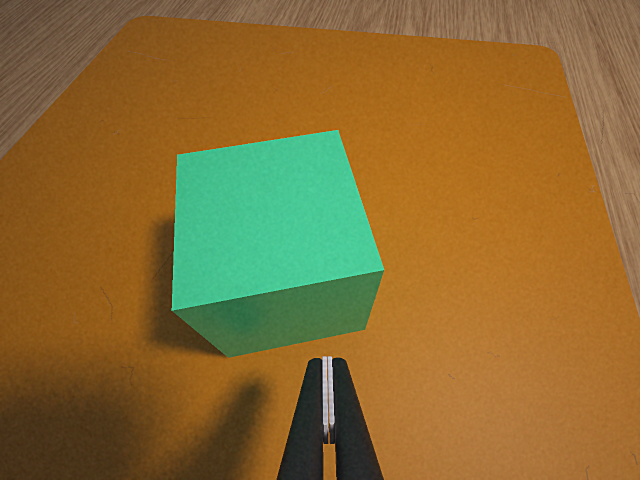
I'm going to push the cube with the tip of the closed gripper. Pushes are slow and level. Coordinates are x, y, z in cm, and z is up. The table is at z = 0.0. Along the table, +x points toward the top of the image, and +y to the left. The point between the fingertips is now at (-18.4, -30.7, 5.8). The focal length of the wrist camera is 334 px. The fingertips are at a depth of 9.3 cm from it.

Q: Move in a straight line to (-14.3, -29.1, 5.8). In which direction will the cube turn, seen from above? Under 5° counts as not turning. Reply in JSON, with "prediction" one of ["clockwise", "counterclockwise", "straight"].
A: {"prediction": "straight"}
